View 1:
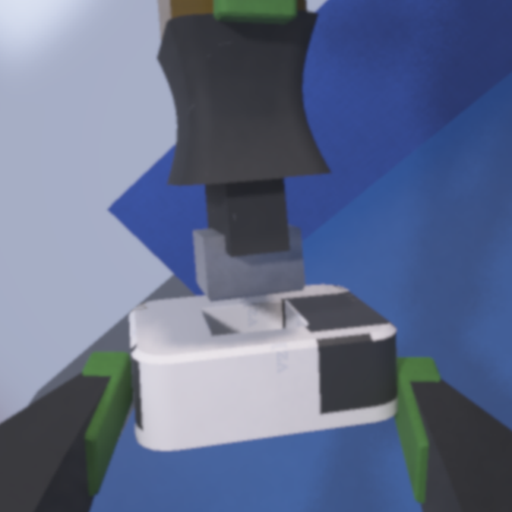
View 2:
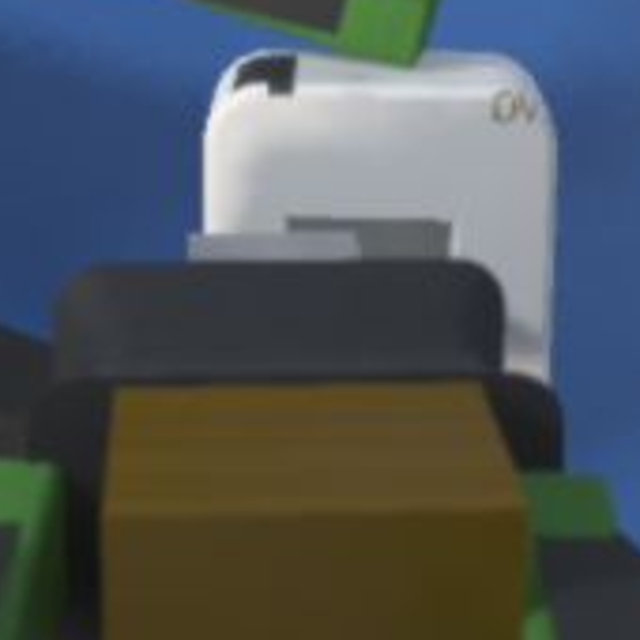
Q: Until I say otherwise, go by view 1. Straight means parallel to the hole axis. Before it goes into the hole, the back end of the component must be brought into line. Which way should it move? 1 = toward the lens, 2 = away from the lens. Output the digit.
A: 1

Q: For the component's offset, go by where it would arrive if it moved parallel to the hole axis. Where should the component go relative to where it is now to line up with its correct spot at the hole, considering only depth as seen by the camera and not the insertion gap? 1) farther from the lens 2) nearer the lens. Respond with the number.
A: 1

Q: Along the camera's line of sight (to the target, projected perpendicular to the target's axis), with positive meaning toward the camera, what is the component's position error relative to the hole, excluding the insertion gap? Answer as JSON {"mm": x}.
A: {"mm": 10.5}

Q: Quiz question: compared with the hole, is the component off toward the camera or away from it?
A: Toward it

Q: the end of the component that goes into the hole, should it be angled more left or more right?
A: left
